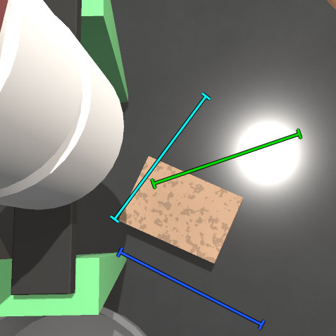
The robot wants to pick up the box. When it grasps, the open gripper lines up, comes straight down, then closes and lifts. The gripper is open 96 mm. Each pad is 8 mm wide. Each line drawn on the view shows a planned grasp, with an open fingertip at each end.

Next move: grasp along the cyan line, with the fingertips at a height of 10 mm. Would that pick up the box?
No.
